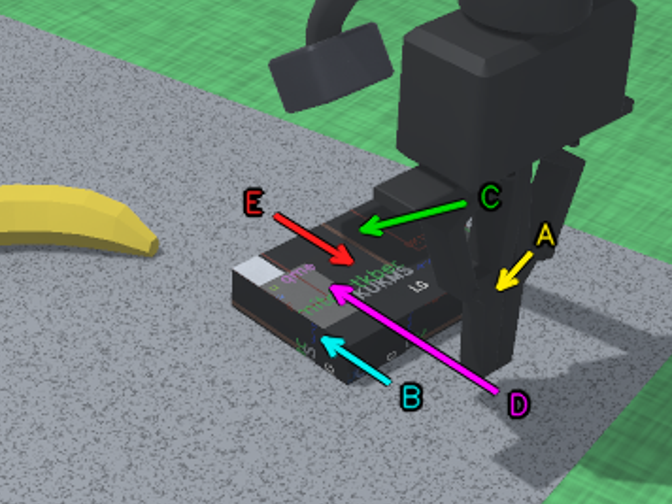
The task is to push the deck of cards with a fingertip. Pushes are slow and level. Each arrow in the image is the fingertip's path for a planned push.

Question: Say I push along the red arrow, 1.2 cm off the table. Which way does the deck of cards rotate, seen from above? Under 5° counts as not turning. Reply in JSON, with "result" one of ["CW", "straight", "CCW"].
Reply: {"result": "straight"}

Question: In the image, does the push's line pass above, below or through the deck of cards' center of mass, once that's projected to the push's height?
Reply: Through it

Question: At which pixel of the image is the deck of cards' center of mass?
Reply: (374, 280)

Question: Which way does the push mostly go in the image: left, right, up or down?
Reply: right

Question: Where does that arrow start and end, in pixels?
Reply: From (276, 216) to (349, 261)
